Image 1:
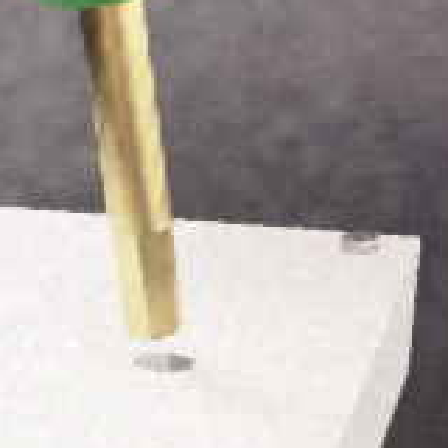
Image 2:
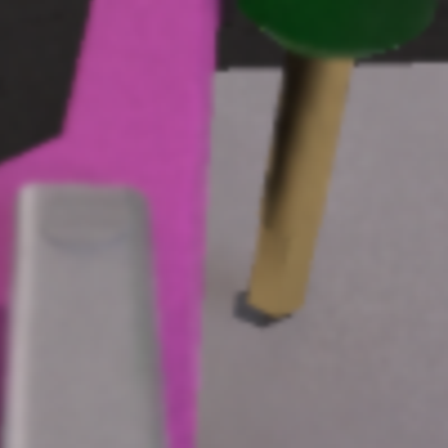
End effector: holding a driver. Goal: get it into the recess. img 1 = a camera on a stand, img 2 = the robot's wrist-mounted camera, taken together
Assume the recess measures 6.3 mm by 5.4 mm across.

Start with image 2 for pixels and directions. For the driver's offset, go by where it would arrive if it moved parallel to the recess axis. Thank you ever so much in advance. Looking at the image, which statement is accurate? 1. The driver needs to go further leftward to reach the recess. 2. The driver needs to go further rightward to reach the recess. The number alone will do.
1

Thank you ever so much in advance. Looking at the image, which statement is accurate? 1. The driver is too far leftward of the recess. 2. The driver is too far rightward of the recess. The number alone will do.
2

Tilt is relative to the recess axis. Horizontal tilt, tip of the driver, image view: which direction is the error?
Left

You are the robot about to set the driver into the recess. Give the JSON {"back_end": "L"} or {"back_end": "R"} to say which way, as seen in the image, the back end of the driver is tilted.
{"back_end": "R"}

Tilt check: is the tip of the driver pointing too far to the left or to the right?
left

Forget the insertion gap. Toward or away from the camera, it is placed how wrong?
Too much toward the camera

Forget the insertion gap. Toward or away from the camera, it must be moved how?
Away from the camera
